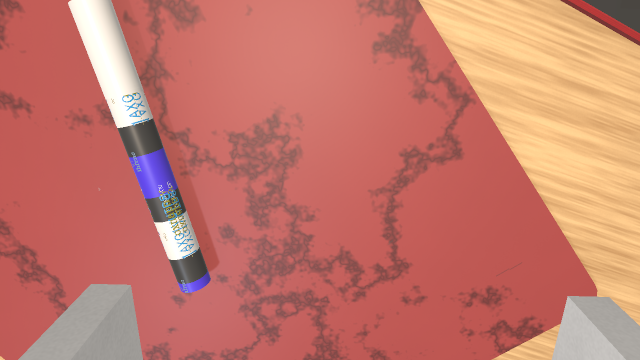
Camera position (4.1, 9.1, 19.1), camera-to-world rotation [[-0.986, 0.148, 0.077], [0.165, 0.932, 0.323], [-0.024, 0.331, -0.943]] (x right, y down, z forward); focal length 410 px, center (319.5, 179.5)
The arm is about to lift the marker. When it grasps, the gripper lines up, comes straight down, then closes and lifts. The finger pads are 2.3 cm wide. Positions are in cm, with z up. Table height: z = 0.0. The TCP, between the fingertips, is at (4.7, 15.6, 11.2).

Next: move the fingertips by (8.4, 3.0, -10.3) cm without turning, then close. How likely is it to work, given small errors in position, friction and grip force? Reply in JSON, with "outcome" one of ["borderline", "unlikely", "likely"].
{"outcome": "borderline"}

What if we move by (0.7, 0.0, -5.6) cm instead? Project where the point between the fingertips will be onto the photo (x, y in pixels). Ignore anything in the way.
(321, 227)

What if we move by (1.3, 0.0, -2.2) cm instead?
(297, 282)

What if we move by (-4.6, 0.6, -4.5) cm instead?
(479, 236)
